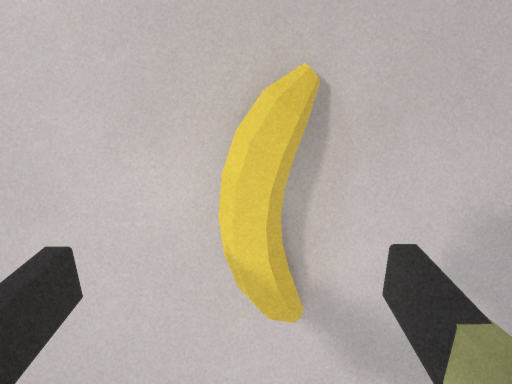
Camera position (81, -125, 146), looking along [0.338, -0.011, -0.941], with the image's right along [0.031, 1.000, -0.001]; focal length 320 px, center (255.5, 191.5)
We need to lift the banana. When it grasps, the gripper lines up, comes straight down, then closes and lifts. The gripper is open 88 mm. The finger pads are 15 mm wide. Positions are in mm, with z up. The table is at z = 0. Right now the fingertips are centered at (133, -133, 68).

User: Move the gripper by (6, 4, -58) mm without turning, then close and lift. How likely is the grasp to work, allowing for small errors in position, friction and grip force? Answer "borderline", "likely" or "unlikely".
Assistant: likely
